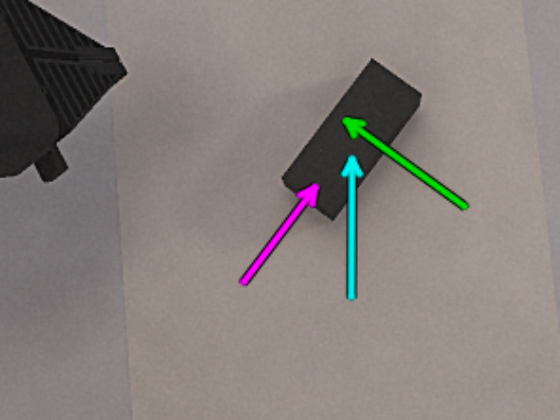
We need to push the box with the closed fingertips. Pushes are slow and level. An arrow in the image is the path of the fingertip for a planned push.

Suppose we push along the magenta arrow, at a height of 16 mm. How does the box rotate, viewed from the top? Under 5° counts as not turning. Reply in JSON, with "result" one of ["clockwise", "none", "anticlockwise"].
{"result": "none"}
